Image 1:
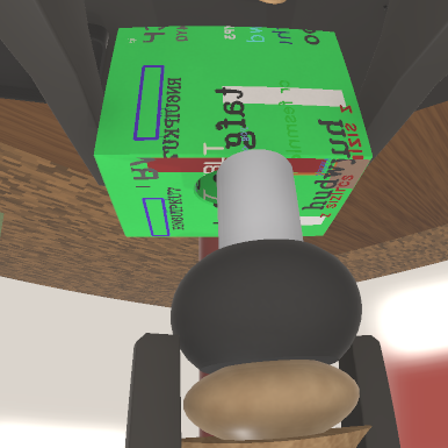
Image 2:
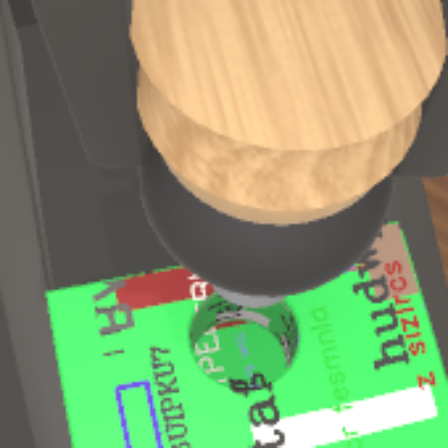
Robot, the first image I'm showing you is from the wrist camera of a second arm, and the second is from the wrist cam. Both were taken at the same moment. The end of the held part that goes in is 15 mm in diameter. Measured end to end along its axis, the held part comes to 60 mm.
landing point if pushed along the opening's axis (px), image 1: (253, 164)
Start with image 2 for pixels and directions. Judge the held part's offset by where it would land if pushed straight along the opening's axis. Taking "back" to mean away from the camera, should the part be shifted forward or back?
forward
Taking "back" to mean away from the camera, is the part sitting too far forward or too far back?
too far back
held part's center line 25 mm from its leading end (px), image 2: (264, 185)
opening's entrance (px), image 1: (232, 189)
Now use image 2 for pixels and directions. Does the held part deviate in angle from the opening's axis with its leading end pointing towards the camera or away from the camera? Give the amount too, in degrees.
2° towards
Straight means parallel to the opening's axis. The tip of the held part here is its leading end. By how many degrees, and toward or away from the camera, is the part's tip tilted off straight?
2 degrees, toward the camera.
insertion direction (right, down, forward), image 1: [0.00, -0.87, 0.49]
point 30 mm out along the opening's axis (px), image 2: (258, 263)
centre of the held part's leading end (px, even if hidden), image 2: (253, 262)
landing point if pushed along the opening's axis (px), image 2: (252, 267)
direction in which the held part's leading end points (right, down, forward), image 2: [0.01, 0.44, 0.90]
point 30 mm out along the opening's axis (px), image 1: (237, 327)
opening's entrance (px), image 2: (244, 334)
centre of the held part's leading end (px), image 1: (254, 171)
